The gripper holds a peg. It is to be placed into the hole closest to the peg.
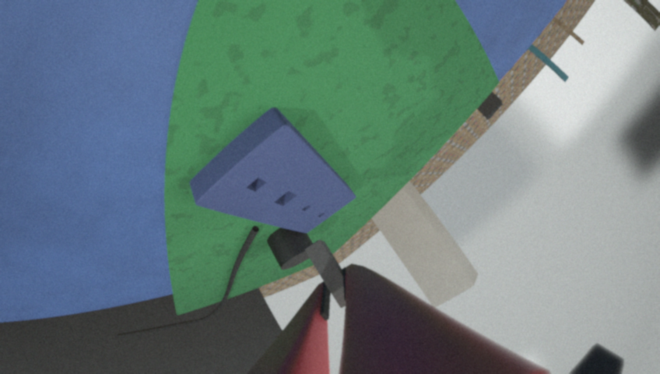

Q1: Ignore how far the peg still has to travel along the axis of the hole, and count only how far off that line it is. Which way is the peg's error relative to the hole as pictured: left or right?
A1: Right
